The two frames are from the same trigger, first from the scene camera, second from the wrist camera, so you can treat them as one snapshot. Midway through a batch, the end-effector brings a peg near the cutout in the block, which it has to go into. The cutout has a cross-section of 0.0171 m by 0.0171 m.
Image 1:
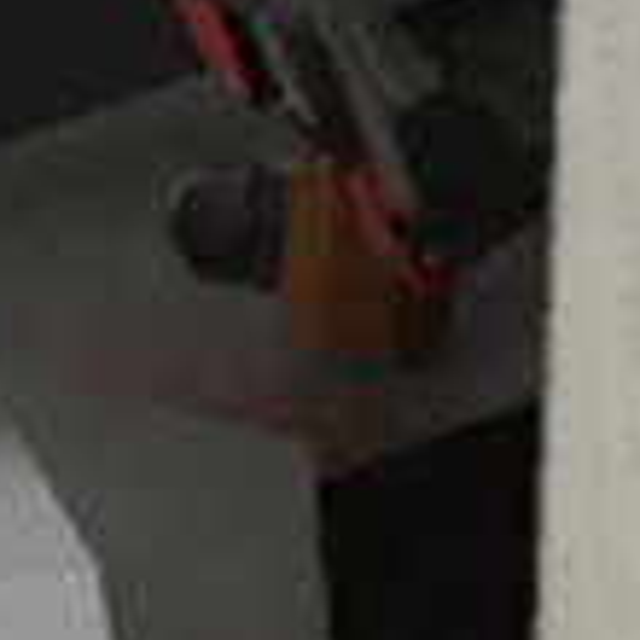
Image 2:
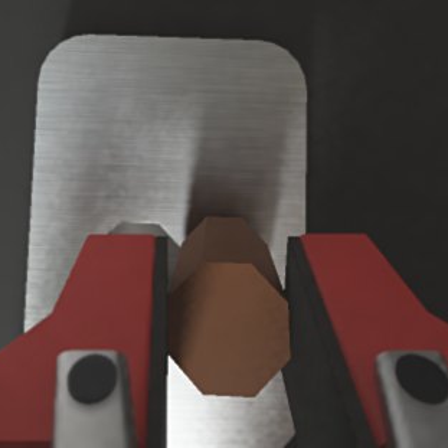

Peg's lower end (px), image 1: (369, 305)
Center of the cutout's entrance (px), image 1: (259, 223)
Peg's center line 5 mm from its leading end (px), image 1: (374, 263)
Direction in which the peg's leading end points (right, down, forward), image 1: [-0.02, 0.76, 0.65]
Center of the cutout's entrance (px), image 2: (138, 270)
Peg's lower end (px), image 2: (224, 262)
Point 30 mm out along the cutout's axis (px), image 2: (126, 363)
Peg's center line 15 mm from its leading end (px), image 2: (225, 290)
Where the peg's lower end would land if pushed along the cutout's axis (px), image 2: (223, 257)
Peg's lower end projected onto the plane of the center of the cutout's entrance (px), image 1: (368, 321)

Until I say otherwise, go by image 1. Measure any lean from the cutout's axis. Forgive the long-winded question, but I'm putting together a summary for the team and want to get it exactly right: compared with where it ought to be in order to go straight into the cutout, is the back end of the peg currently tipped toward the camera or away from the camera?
Away

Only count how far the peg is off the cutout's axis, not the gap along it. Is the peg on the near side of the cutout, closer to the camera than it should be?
Yes

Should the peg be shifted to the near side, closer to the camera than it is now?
No
